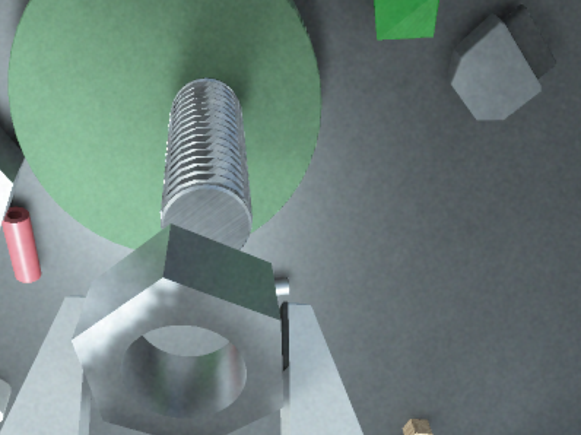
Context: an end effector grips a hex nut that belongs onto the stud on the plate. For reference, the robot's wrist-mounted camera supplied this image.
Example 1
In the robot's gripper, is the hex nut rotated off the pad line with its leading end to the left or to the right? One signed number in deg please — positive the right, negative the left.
1

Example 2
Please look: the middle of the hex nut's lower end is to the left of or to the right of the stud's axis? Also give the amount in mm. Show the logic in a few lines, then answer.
Leading end at (187, 314), stud at (206, 228)
Gap along the axis ≈ 26.8 mm
Pushed straight on, it lands at (190, 241)
Its miss has a component of 15.6 px to the left
Scale that way ≈ 3.91 px/mm
Offset = 15.6 / 3.91 = 4.0 mm
Answer: 4.0 mm left

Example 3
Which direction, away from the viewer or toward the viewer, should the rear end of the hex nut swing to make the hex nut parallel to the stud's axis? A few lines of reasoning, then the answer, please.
If it were straight, the hex nut would be seen about 44° from end-on
It's seen about 36° from end-on
Its rear end leans 44 - 36 = 8° toward the viewer, so its leading end points away from the viewer
Answer: Away

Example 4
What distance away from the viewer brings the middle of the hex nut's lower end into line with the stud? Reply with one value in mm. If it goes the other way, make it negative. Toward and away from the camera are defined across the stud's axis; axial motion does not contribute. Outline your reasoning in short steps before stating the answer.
Leading end at (187, 314), stud at (206, 228)
Gap along the axis ≈ 26.8 mm
Pushed straight on, it lands at (190, 241)
Its miss has a component of 14.0 px away from the viewer
Scale that way ≈ 3.3 px/mm
Offset = 14.0 / 3.3 = 4.2 mm
Answer: -4.2

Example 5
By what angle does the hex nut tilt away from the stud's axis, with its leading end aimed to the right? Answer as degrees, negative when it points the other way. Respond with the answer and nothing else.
1

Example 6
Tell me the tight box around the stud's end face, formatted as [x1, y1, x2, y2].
[163, 188, 249, 262]

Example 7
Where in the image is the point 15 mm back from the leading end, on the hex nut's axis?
(184, 357)

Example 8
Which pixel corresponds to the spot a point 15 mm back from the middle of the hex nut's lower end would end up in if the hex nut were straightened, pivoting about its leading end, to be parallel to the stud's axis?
(186, 366)

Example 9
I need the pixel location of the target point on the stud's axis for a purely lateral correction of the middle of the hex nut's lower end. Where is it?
(206, 301)

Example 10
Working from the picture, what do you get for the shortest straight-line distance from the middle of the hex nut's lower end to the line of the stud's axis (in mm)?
5.8
